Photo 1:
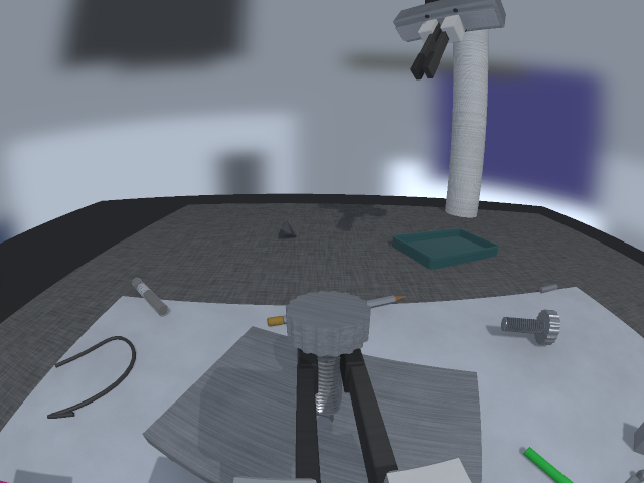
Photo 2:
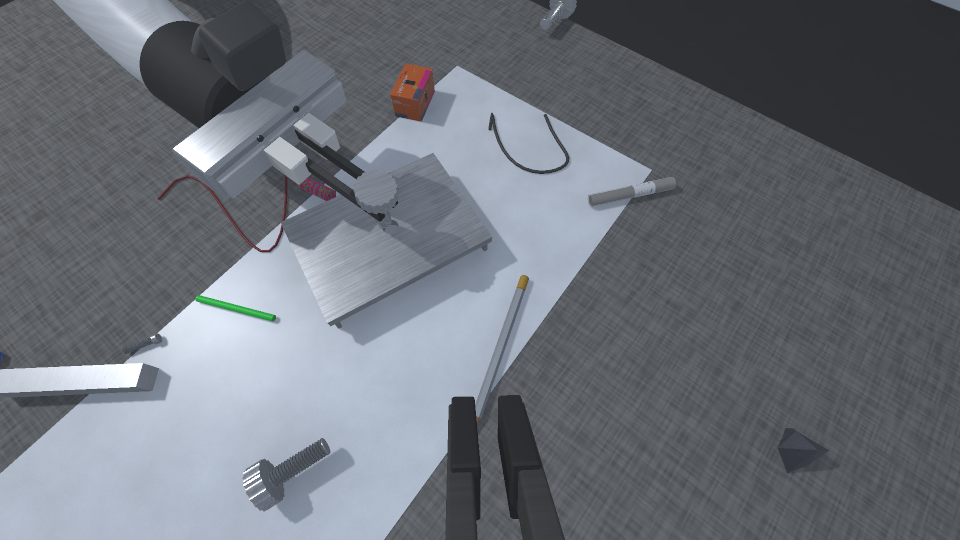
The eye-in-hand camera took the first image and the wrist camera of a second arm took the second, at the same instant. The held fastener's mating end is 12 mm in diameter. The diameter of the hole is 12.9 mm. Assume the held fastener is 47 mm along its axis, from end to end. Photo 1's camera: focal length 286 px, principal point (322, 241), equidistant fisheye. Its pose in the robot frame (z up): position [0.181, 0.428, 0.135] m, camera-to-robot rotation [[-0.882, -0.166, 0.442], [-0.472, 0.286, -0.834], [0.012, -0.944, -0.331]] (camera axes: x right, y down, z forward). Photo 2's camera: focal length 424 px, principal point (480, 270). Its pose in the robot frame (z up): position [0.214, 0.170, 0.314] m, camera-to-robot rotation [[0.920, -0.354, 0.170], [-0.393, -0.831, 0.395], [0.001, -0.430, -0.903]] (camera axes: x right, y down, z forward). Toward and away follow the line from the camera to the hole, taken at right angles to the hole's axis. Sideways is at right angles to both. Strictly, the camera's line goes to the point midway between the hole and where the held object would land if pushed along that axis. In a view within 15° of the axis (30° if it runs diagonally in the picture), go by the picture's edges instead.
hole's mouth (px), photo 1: (319, 417)
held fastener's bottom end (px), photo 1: (326, 406)
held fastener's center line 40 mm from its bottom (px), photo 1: (328, 325)
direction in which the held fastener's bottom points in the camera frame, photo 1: [0.00, 0.97, 0.23]
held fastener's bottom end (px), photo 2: (383, 221)
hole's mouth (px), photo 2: (390, 226)
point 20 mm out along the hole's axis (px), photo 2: (385, 212)
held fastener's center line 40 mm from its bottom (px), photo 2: (376, 193)
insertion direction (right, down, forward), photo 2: [0.00, 0.43, 0.90]
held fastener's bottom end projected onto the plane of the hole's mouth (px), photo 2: (386, 228)
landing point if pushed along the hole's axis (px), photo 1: (326, 419)
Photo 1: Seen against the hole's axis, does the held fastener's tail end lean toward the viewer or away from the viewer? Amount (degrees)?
away, 6°
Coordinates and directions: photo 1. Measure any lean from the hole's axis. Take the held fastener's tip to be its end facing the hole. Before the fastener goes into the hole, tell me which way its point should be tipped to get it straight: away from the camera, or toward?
Away
